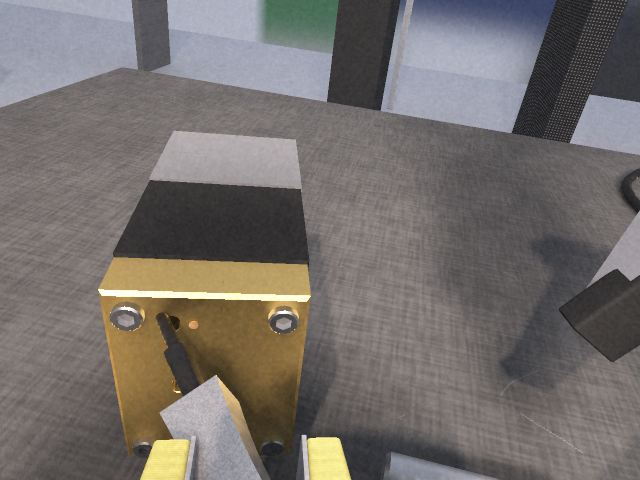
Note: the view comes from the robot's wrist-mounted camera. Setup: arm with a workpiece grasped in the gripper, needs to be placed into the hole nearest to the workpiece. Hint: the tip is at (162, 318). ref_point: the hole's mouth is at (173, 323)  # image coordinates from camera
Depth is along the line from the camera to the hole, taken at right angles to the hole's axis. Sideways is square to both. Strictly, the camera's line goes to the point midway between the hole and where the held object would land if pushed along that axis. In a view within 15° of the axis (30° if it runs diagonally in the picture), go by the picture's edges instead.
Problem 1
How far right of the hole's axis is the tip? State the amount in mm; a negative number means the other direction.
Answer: -2.3
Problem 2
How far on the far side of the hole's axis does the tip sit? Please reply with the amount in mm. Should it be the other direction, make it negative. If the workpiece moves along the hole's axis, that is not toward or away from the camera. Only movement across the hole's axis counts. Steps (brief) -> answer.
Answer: Tip at (162, 318), hole at (173, 323)
Gap along the axis ≈ 1.6 mm
Pushed straight in, it lands at (164, 313)
Its miss has a component of 8.6 px towards the camera
Scale that way ≈ 3.56 px/mm
Offset = 8.6 / 3.56 = 2.4 mm
Answer: -2.4
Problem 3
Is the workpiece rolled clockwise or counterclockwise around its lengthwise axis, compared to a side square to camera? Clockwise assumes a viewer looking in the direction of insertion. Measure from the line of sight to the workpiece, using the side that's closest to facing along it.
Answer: Counterclockwise
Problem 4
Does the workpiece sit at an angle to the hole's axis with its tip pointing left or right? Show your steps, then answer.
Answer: Tip at (162, 318)
30 mm back along its center line: (215, 437)
If it were straight, that would be at (123, 452)
The difference has a component of 85.6 px right
At about 6.52 px/mm, that's 85.6 / 6.52 = 13.1 mm
Its rear end leans asin(13.1 / 30) = 26° that way, so its tip points left
Answer: Left
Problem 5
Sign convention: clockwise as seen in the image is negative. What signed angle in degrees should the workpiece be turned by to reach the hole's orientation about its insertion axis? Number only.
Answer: -24
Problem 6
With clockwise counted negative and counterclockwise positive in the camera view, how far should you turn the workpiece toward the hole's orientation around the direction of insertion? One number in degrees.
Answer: -24°
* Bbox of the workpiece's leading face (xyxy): [155, 312, 170, 324]
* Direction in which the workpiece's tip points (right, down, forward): [-0.51, -0.53, 0.67]
